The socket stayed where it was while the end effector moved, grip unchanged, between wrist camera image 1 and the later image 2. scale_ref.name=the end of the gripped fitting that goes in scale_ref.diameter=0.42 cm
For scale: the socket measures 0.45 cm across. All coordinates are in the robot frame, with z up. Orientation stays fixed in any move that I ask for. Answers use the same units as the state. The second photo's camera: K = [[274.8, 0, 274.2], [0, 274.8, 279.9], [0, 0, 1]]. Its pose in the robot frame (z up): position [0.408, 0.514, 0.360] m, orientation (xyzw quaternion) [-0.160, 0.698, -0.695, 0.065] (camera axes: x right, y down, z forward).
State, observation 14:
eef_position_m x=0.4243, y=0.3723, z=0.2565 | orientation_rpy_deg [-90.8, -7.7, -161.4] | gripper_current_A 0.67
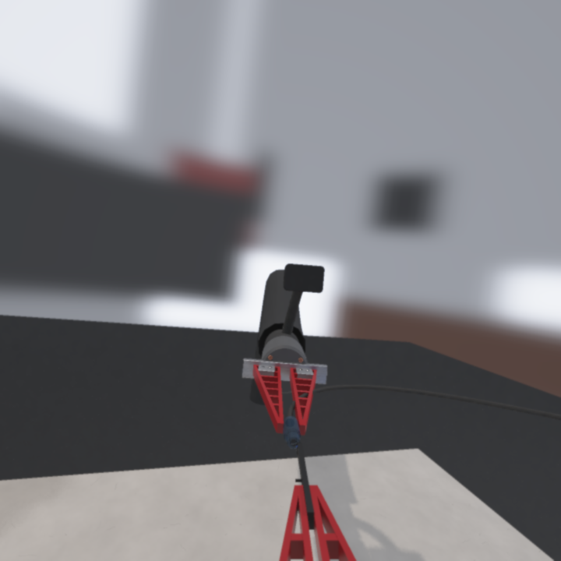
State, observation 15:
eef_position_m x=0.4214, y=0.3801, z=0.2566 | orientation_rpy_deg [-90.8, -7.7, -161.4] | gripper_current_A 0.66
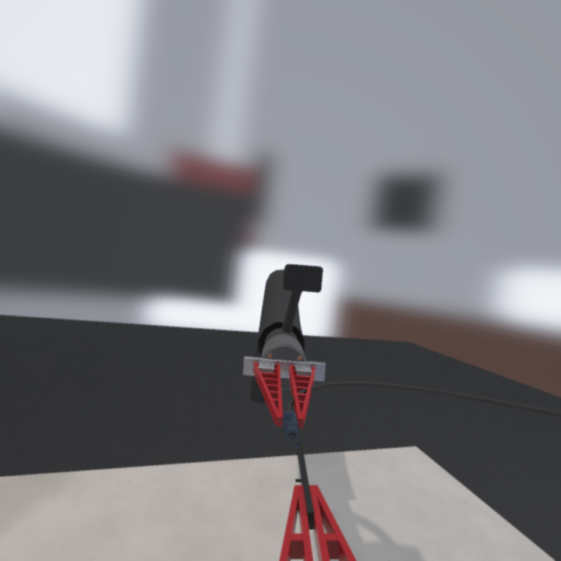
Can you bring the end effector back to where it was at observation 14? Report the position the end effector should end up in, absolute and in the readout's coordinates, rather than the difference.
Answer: x=0.4243, y=0.3723, z=0.2565
